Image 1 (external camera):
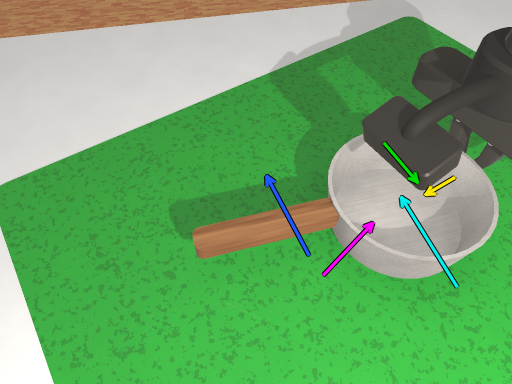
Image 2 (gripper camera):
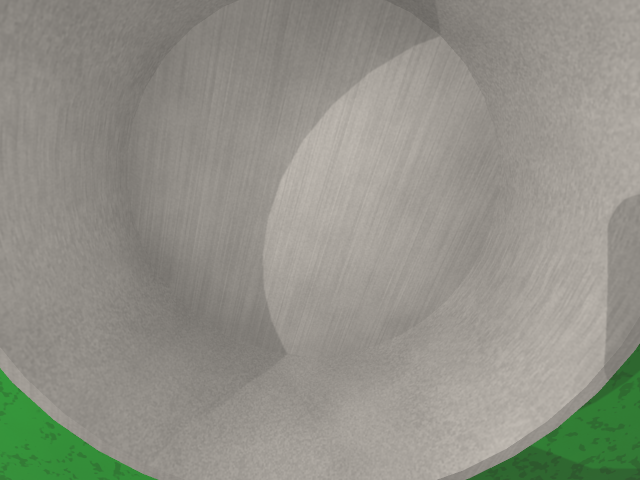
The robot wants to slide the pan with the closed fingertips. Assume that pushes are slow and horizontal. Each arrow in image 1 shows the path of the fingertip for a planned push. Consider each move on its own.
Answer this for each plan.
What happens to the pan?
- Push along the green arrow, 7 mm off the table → It slides, and turns clockwise by about 30° (seen from above).
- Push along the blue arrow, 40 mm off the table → It slides, and turns clockwise by about 35° (seen from above).
